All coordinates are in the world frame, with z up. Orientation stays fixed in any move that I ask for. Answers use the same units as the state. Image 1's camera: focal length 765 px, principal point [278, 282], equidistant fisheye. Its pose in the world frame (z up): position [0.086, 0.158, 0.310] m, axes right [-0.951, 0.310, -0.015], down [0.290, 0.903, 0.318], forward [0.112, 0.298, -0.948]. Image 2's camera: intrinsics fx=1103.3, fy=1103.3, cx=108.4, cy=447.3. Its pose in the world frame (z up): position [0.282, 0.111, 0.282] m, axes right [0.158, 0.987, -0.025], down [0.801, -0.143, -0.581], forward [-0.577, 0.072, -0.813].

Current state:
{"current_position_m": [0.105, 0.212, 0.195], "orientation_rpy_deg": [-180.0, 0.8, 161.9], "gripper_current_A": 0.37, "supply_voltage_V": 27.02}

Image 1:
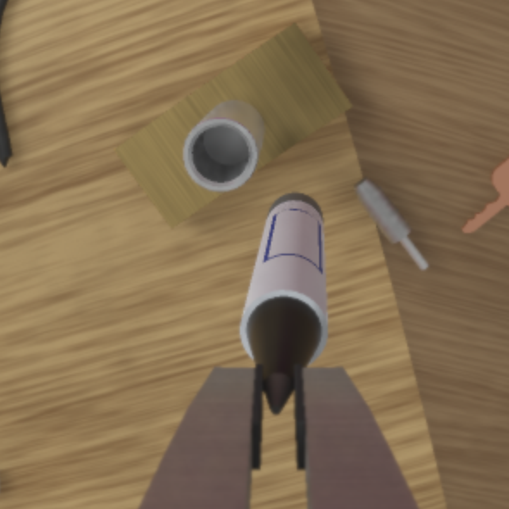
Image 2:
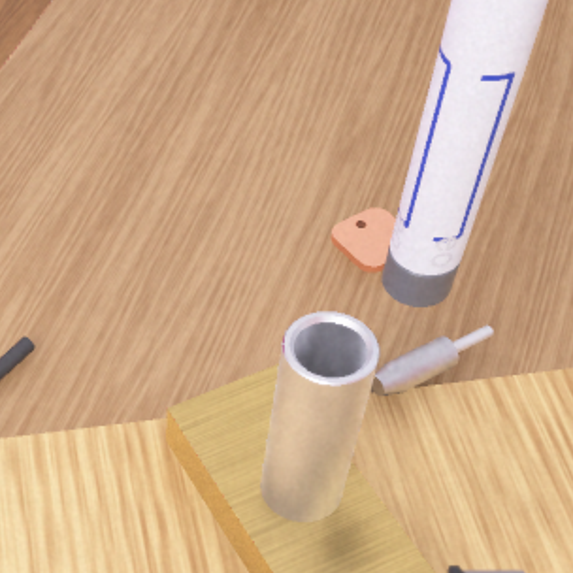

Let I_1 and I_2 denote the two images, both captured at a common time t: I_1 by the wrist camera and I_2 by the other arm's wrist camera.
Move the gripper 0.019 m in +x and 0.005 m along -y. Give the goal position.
[0.124, 0.207, 0.195]
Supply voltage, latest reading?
27.02 V
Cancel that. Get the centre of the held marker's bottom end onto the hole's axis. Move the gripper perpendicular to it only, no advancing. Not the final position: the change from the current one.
[0.016, -0.026, 0.000]
